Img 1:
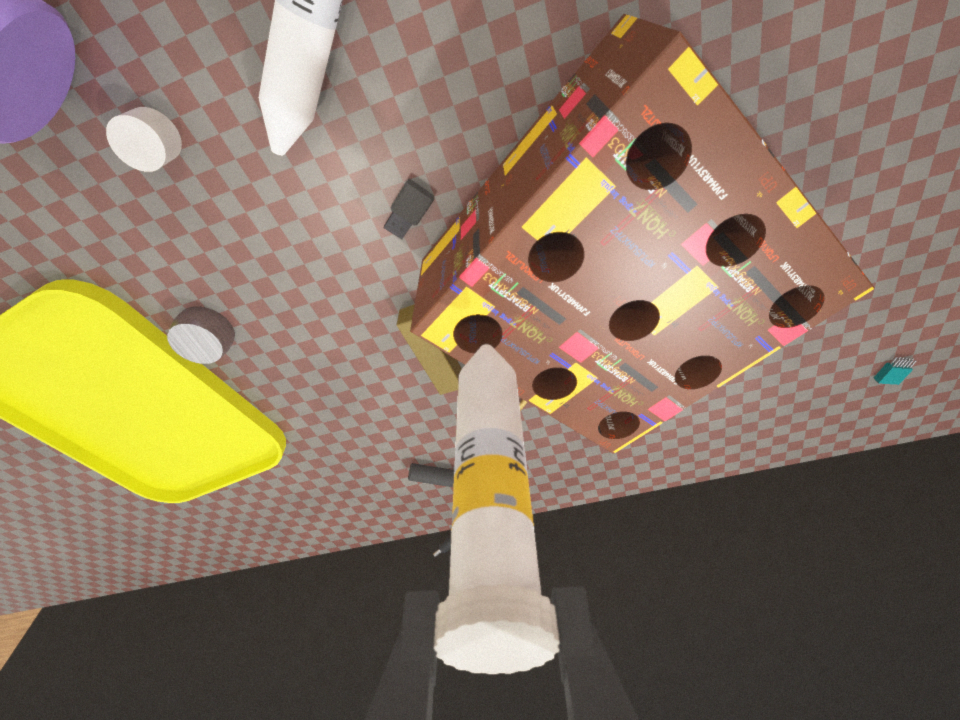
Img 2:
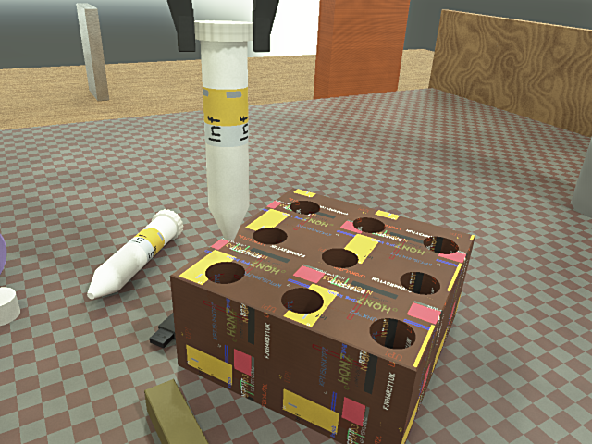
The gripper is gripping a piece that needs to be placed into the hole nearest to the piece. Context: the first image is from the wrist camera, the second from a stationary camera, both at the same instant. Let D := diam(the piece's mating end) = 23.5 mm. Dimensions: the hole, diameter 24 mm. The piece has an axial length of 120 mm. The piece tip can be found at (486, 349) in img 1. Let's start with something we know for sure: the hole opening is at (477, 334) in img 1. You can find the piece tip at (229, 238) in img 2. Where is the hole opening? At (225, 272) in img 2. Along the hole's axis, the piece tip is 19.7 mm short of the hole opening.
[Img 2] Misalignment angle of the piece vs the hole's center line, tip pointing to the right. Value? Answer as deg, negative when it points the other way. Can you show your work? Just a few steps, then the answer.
Tip at (229, 238)
50 mm back along its center line: (227, 158)
If it were straight, that would be at (228, 159)
The difference has a component of 0.8 px to the left
At about 1.82 px/mm, that's 0.8 / 1.82 = 0.4 mm
Its back end leans asin(0.4 / 50) = 0° that way
Final answer: 0

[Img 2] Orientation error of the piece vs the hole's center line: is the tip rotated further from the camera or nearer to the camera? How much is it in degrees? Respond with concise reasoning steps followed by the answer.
Tip at (229, 238)
50 mm back along its center line: (227, 158)
If it were straight, that would be at (228, 159)
The difference has a component of 2.0 px further from the camera
At about 0.65 px/mm, that's 2.0 / 0.65 = 3.1 mm
Its back end leans asin(3.1 / 50) = 4° that way, so its tip points nearer to the camera
Final answer: 4° nearer

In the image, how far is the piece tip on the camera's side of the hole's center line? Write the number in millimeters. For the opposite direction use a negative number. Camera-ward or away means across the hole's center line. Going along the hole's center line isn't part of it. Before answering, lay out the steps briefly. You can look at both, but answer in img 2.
Img 2: tip at (229, 238), hole at (225, 272)
Img 1: tip at (486, 349), hole at (477, 334)
Let g be the gap along the axis, d the offset away from img 2's camera, and s the offset to the right in img 2
s ≈ 3.2 mm
In img 2 it looks 20.1 mm out along the axis: 0.83 g + 0.56 d = 20.1
In img 1 it looks 6.8 mm out along the axis: 0.61 g - 0.79 d + 0.06 s = 6.8
Solving: g = 19.6 mm, d = 6.8 mm
Final answer: -6.8

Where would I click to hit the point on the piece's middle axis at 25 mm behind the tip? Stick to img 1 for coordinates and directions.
(487, 386)

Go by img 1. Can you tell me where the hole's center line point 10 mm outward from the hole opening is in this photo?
(478, 347)

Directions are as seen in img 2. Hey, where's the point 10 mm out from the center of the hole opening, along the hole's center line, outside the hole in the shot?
(224, 258)

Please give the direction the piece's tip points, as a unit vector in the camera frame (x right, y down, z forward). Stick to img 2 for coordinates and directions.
[-0.03, 0.91, 0.41]

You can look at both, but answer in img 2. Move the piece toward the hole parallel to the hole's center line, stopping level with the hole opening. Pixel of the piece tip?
(230, 266)

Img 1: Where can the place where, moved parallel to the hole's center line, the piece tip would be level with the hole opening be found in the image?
(485, 323)
